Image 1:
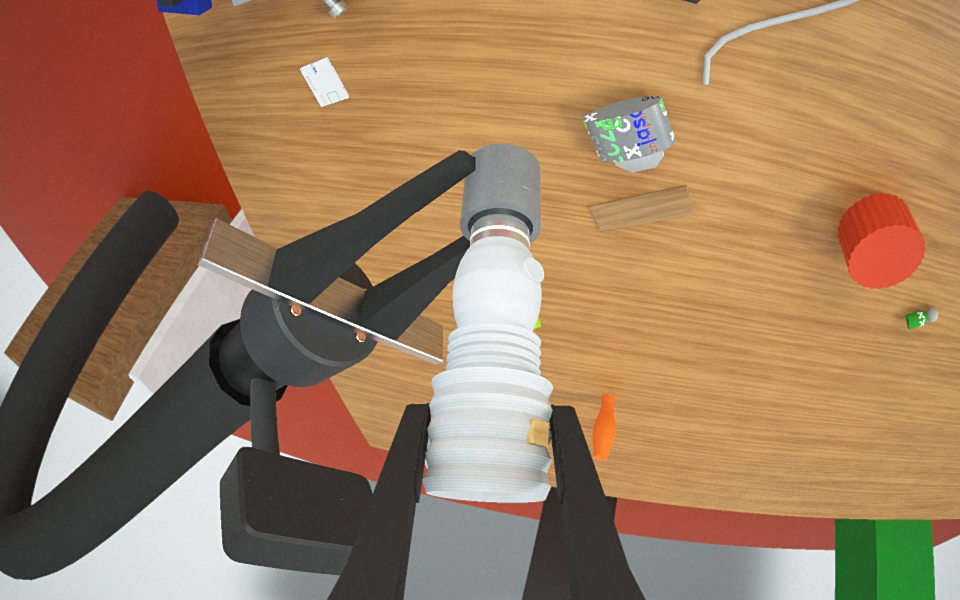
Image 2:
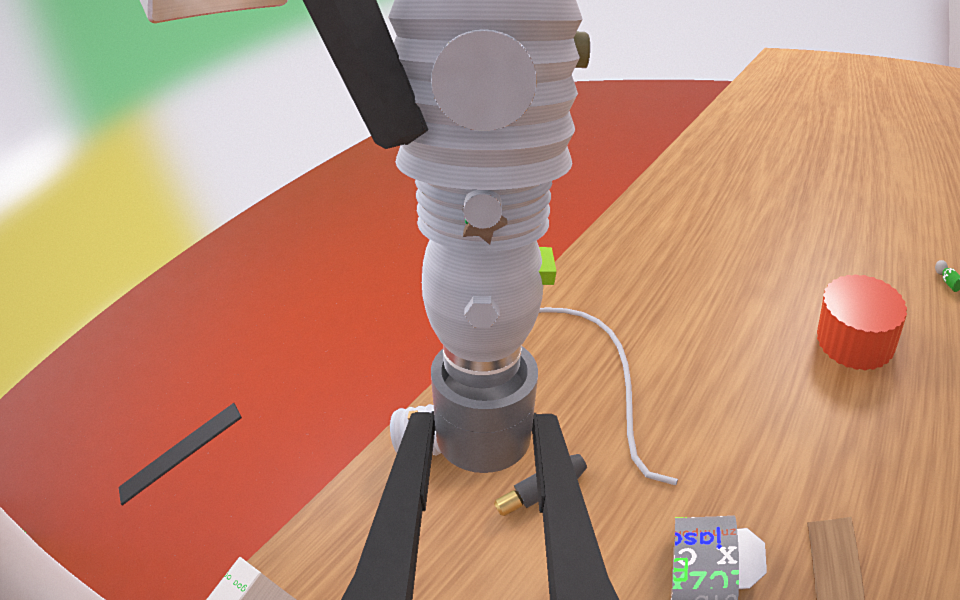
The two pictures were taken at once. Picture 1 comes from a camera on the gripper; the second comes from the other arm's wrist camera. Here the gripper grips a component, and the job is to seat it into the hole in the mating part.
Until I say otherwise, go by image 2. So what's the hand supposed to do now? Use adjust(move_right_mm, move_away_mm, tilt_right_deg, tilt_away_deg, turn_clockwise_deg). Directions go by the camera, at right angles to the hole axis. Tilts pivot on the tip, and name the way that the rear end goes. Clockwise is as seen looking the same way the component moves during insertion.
adjust(0.6, -0.6, 0, 0, 0)
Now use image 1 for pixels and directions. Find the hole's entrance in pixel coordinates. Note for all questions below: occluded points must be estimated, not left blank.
[500, 227]
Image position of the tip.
[500, 230]
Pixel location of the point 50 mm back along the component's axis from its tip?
[491, 390]
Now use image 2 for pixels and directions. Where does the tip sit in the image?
[481, 362]
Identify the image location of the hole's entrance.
[484, 369]
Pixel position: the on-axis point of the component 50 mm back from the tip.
[484, 151]
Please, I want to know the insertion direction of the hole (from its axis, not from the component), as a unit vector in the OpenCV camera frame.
[-0.01, 0.82, 0.57]
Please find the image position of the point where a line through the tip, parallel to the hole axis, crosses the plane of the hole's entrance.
[481, 367]
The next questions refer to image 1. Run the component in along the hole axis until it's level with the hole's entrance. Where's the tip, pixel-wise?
[500, 226]
